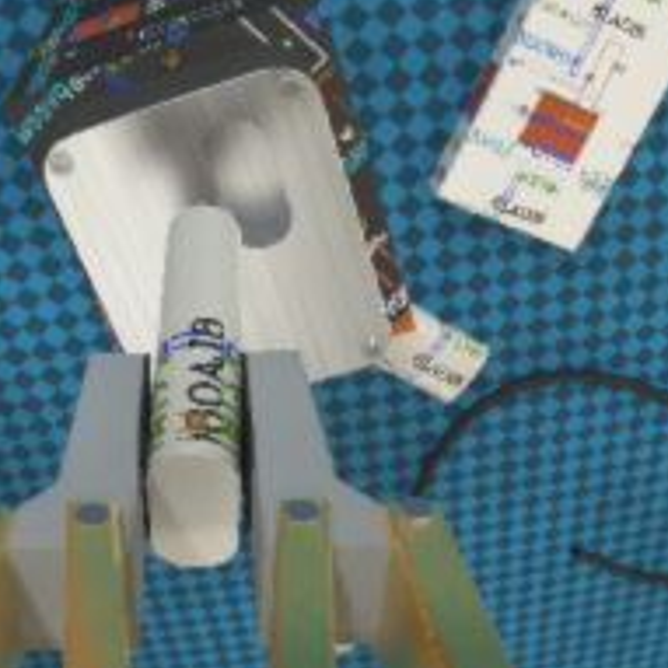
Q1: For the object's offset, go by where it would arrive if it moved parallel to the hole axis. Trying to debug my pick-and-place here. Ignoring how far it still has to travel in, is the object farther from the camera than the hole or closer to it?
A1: Farther
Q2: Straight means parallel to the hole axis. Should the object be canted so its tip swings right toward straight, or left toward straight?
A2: Left
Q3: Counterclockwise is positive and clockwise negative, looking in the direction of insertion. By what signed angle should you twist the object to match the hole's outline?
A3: +19°
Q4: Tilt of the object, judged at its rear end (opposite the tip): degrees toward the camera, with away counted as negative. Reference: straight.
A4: -11°
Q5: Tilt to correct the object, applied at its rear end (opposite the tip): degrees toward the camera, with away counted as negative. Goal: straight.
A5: 11°
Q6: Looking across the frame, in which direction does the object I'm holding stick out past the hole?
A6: To the left.
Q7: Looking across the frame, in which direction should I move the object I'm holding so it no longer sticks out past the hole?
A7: To the right.
